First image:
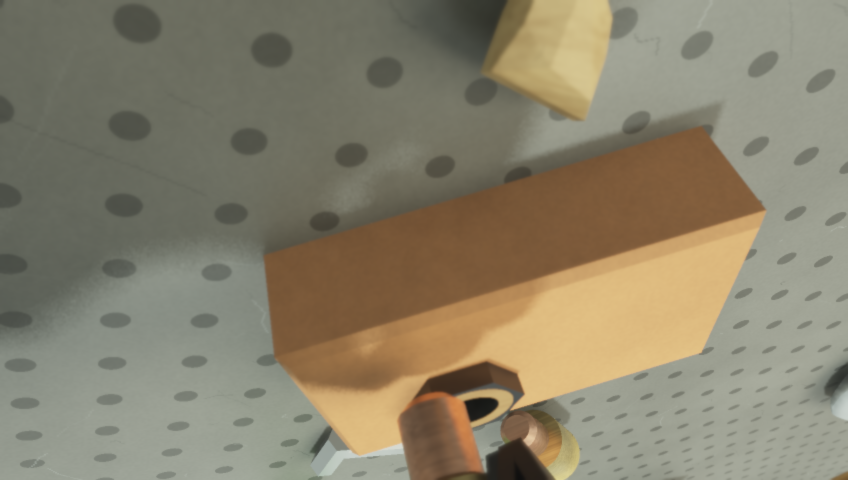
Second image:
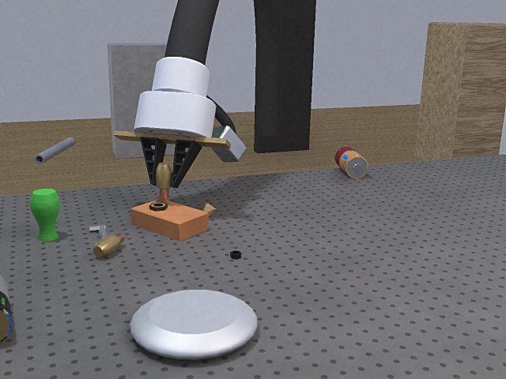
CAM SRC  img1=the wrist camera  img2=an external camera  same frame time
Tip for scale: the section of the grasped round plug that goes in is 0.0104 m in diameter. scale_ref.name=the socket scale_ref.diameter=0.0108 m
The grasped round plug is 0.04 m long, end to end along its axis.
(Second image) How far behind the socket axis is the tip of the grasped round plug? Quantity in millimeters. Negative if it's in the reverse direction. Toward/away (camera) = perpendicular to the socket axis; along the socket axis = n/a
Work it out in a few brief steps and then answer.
The second image: tip at (164, 198), socket at (158, 204)
The first image: tip at (428, 404), socket at (468, 411)
Let g be the gap along the axis, d the offset away from the second image's camera, and s the offset to the right in the second image
s ≈ 6.4 mm
In the second image it looks 6.8 mm out along the axis: 0.95 g + 0.32 d = 6.8
In the first image it looks -5.5 mm across the axis (right is positive): -0.72 d + 0.69 s = -5.5
Solving: g = 2.5 mm, d = 13.8 mm
=> +13.8

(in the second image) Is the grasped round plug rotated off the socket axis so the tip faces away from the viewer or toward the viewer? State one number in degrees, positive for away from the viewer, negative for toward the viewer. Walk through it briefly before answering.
If it were straight, the grasped round plug would be seen about 72° from end-on
It's seen about 72° from end-on
Its tail end leans 72 - 72 = 0°
=> 0

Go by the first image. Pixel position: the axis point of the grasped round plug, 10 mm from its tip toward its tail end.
(445, 469)

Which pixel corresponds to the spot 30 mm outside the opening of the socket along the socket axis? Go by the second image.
(157, 178)

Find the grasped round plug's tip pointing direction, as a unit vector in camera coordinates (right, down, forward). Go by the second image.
[-0.03, 0.96, 0.28]

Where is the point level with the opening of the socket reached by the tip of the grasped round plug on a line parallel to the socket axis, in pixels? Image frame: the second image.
(164, 200)

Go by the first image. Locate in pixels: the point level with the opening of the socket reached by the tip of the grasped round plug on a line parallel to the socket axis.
(424, 389)

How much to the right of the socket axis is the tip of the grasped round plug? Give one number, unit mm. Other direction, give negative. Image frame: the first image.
-5.9

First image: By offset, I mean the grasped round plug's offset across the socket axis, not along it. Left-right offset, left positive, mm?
5.9 mm
